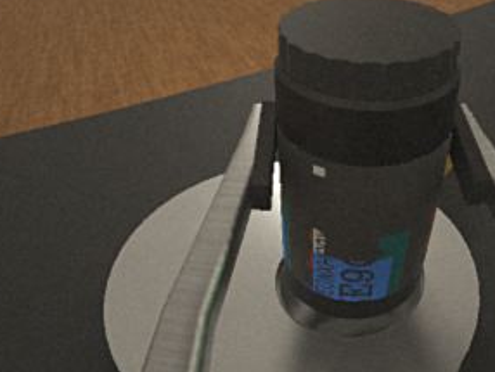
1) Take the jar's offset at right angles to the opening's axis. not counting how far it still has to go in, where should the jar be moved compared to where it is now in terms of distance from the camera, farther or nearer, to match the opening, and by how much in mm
nearer, 3 mm
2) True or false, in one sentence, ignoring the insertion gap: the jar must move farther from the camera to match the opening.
False, it must not move farther from the camera.
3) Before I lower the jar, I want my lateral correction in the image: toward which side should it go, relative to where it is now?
The left.
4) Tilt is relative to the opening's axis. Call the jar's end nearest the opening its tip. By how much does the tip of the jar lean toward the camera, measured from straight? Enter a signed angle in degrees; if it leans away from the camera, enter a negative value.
2°
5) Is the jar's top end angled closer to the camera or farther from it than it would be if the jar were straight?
It's angled farther from the camera.
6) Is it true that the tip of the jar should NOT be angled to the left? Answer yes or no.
yes
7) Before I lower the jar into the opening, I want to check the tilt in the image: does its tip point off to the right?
No
